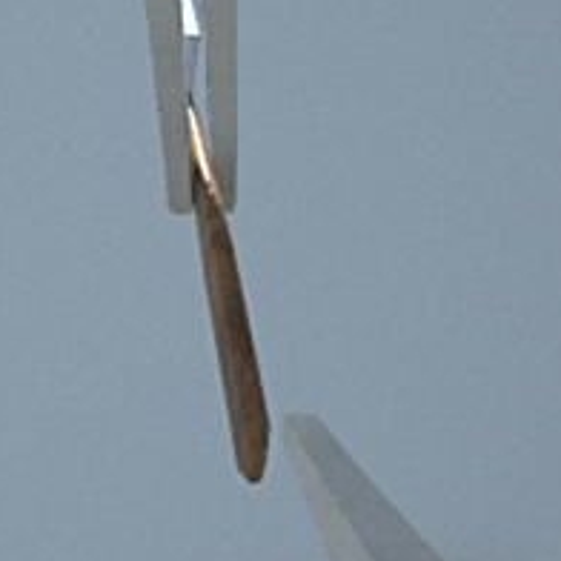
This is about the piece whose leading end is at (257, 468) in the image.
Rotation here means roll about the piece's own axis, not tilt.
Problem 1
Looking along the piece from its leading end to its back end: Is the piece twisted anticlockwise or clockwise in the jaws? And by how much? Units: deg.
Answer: 8.9° clockwise
